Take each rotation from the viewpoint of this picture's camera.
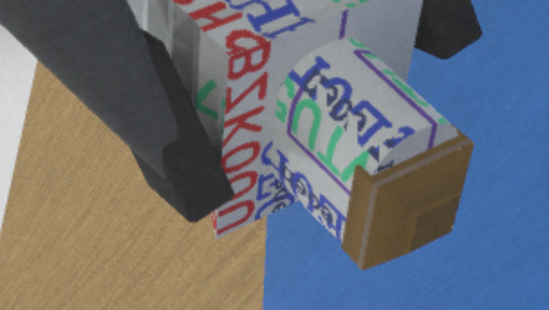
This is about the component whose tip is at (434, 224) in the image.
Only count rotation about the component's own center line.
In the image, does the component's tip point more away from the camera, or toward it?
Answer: toward

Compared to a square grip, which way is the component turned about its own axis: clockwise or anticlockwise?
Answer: clockwise

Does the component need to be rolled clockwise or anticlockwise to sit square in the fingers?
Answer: anticlockwise
